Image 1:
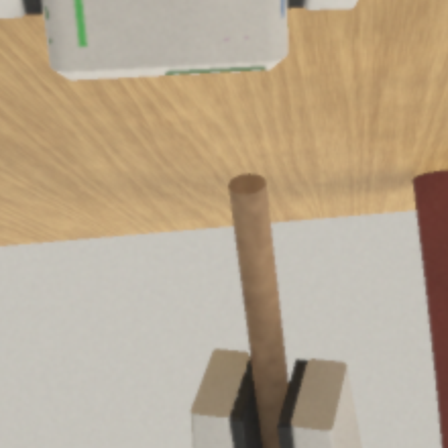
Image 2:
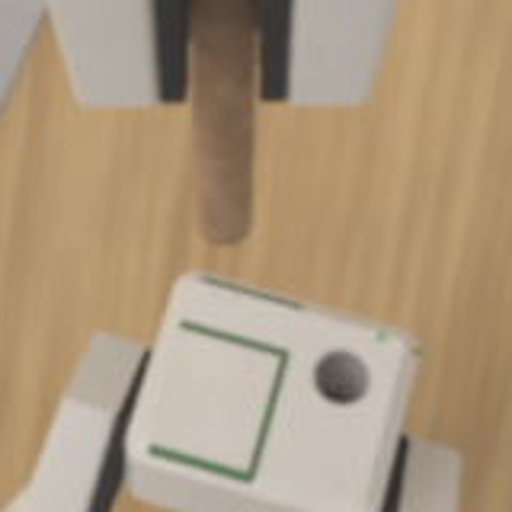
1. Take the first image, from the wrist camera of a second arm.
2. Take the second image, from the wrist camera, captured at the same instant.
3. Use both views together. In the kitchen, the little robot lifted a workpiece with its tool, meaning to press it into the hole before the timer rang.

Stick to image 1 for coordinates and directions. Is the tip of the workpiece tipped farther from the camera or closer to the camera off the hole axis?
closer
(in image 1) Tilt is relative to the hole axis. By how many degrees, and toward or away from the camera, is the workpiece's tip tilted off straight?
2.4 degrees, toward the camera.
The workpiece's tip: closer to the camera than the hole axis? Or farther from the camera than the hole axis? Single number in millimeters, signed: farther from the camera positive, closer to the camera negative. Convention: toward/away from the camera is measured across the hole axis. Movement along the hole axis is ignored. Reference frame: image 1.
3
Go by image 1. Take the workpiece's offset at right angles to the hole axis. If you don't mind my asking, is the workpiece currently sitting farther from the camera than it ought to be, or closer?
farther
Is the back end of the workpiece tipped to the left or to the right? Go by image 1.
right
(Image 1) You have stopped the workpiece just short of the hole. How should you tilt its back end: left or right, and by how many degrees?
Left, 4.2°
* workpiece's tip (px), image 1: (247, 184)
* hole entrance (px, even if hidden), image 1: (120, 35)
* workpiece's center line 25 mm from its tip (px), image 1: (262, 311)
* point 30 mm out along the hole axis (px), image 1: (136, 216)
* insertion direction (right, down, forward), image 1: [-0.07, -0.90, -0.43]
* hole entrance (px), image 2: (343, 376)
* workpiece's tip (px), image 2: (224, 222)
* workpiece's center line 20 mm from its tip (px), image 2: (223, 128)
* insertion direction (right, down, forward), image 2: [-0.05, 0.40, 0.92]
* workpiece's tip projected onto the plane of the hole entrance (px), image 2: (212, 310)
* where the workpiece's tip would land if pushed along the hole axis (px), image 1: (240, 19)
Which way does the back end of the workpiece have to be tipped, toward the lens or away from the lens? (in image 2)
Toward the lens
